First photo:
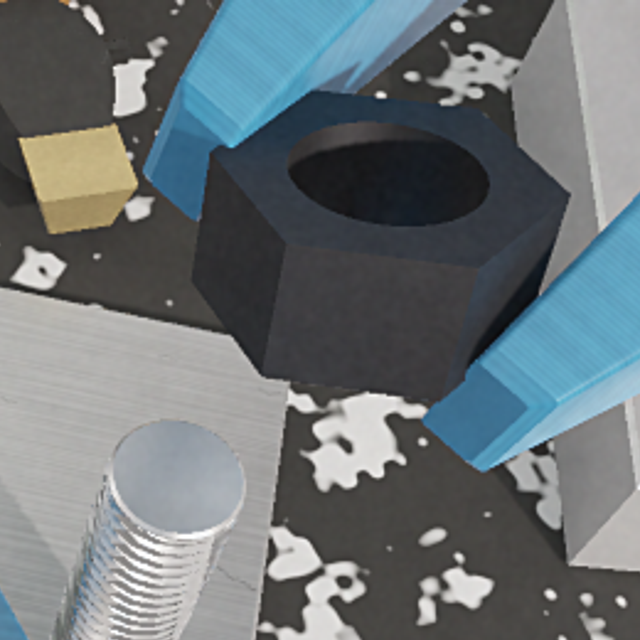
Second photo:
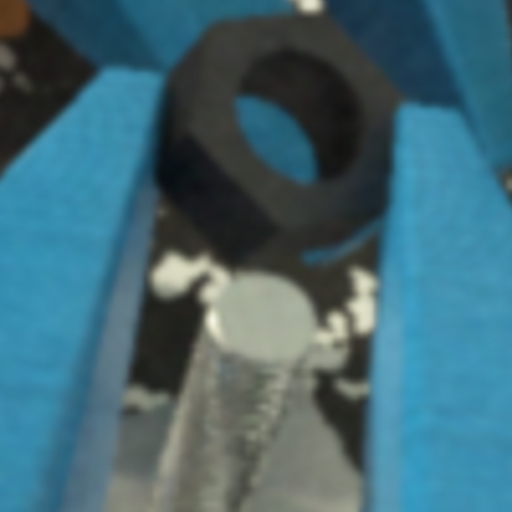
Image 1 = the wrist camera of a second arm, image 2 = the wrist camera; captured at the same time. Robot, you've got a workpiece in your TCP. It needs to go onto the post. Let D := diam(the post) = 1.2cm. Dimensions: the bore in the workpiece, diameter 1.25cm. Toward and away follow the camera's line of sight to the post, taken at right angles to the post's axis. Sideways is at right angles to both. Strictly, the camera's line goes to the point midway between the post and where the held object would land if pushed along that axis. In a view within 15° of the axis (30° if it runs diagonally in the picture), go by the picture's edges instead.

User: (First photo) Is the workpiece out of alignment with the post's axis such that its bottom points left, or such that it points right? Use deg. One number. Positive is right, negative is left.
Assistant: 11
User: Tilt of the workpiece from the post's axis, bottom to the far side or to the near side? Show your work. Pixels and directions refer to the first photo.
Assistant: Bottom at x=355, y=306
10 mm back along its center line: x=386, y=175
If it were straight, that would be at x=404, y=209
The difference has a component of 32.1 px to the far side
At about 12.15 px/mm, that's 32.1 / 12.15 = 2.6 mm
Its rear end leans asin(2.6 / 10) = 15° that way, so its bottom points to the near side
Answer: Near side
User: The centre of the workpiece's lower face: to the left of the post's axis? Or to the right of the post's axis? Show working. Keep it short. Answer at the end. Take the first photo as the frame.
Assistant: Bottom at x=355, y=306, post at x=178, y=476
Gap along the axis ≈ 27.7 mm
Pushed straight on, it lands at x=253, y=509
Its miss has a component of 82.6 px right
Scale that way ≈ 12.28 px/mm
Offset = 82.6 / 12.28 = 6.7 mm
Answer: Right
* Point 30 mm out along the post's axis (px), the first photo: x=270, y=247
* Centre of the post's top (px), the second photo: x=264, y=317
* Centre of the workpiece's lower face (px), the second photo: x=253, y=160
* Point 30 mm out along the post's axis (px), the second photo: x=329, y=141
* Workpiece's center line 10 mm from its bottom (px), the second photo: x=302, y=115
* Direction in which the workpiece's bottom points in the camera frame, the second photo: [-0.47, 0.38, 0.80]
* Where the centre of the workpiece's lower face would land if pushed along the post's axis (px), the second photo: x=202, y=323
